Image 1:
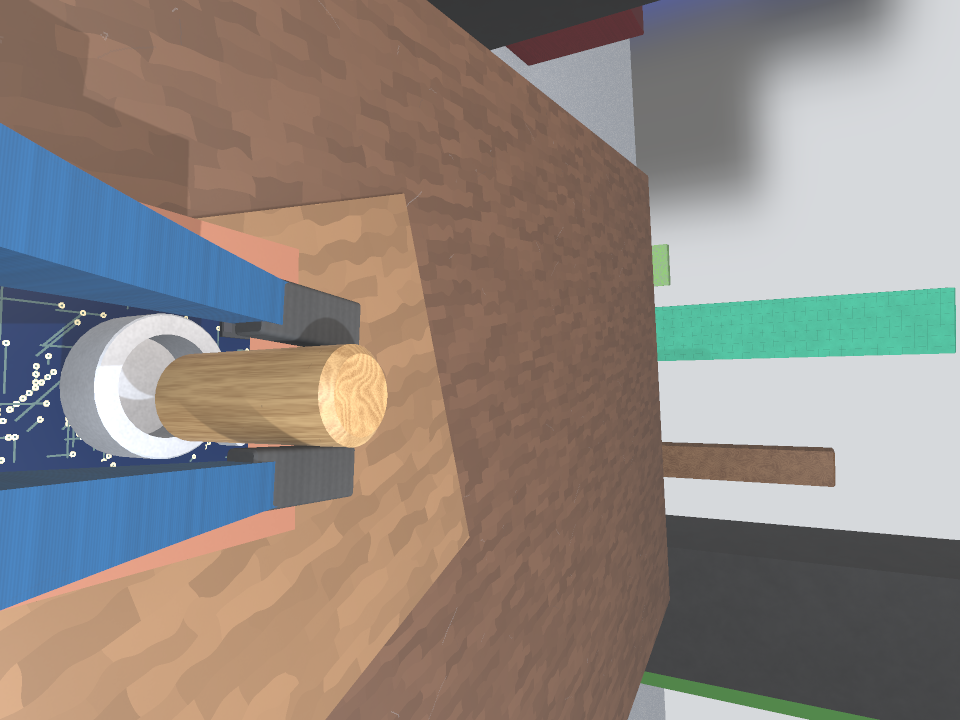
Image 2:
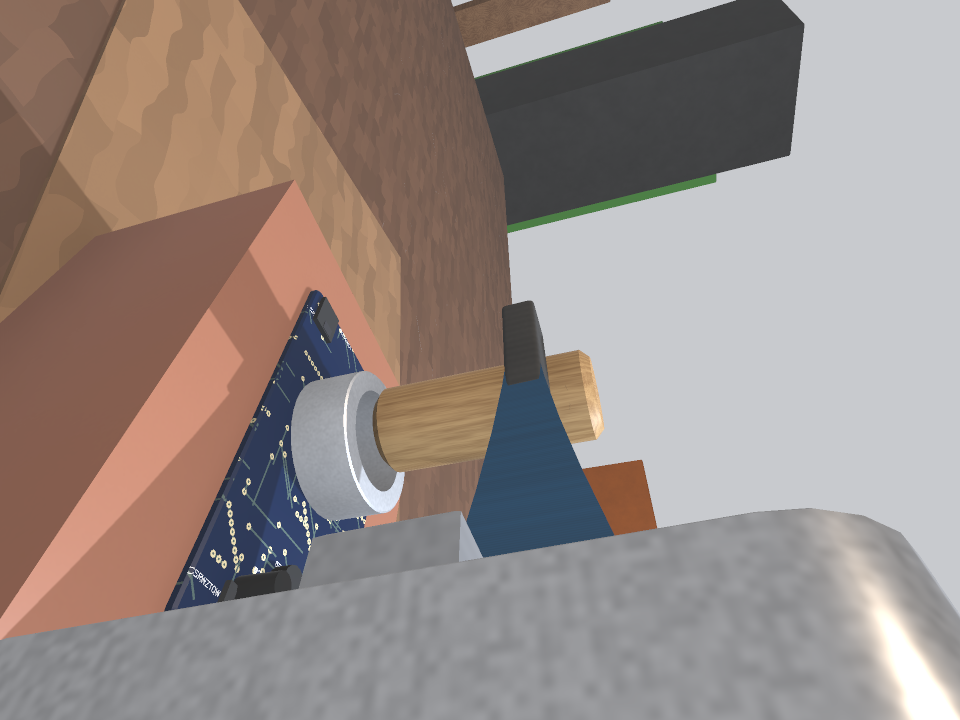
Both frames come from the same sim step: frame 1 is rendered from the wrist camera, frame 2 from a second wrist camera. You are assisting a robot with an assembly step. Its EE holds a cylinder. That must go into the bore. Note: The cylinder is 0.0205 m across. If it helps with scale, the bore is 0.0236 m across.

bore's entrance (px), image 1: (169, 385)
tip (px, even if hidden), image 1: (190, 397)
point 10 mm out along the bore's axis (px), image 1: (199, 385)
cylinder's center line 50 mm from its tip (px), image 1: (358, 395)
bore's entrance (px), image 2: (378, 440)
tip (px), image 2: (387, 431)
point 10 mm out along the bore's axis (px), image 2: (418, 433)
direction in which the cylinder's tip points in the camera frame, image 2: [-0.96, 0.20, 0.22]
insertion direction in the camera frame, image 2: [-0.96, 0.19, 0.21]
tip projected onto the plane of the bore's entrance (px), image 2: (386, 431)
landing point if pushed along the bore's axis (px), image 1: (189, 397)
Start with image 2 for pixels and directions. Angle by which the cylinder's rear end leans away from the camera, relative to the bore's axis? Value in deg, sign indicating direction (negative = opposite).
-1
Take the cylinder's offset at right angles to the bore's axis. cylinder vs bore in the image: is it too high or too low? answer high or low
high
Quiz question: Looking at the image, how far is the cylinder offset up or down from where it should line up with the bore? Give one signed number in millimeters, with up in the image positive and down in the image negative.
+1.7 mm
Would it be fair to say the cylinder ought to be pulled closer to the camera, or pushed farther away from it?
pulled
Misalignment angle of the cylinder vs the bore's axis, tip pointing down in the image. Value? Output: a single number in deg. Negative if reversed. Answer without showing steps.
0
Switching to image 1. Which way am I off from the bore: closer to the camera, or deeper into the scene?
Deeper into the scene.
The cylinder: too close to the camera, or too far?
Too far
